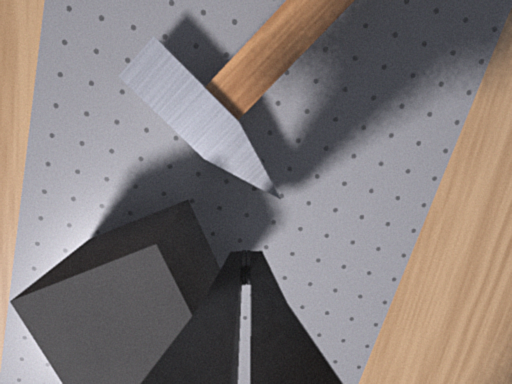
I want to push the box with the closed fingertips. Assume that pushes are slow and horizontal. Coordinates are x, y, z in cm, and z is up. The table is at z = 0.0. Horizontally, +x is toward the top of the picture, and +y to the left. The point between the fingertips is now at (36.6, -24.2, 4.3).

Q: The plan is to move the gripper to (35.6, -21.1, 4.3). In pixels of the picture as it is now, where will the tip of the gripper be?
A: (180, 280)

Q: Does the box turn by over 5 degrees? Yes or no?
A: No

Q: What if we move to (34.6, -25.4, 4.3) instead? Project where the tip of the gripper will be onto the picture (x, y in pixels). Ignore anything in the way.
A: (273, 298)

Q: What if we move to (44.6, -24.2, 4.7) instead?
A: (245, 71)
